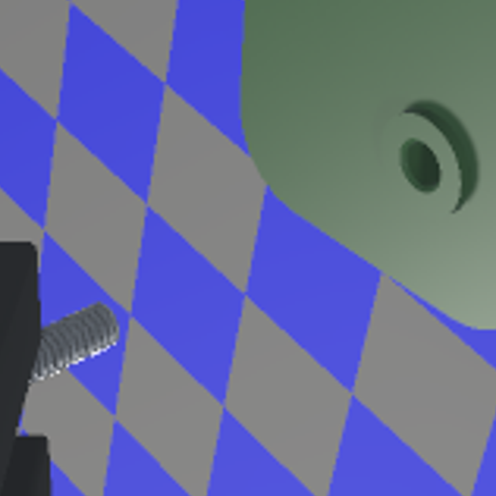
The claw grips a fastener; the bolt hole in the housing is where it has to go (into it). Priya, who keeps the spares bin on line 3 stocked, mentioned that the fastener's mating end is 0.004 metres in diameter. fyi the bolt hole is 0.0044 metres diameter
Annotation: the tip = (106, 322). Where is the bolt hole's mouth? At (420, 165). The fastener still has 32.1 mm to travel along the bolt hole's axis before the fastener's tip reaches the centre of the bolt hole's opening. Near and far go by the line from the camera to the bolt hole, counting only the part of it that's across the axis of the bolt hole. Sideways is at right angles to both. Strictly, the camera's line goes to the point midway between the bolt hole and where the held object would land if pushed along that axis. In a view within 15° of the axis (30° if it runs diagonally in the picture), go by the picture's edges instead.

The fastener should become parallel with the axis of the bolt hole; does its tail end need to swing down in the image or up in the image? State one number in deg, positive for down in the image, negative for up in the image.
0.3
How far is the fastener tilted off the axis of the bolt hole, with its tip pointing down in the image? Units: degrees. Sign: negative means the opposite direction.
0.3
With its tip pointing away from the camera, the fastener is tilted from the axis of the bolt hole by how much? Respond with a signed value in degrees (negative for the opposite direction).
0.4
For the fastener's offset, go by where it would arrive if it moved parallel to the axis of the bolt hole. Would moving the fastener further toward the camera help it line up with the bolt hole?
Yes
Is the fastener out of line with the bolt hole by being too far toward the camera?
No
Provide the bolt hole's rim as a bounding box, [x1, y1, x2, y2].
[403, 143, 437, 188]
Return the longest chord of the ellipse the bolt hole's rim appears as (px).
48 px
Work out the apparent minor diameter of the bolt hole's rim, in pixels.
30 px
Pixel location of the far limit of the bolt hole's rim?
(406, 172)
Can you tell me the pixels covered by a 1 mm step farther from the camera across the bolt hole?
6.8
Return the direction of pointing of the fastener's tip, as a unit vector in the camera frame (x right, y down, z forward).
[0.73, -0.27, 0.63]
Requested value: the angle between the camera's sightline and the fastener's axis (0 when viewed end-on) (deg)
60.4°
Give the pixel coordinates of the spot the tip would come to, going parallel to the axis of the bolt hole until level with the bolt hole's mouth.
(377, 192)
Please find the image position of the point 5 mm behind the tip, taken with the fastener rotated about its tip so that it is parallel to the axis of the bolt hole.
(58, 345)
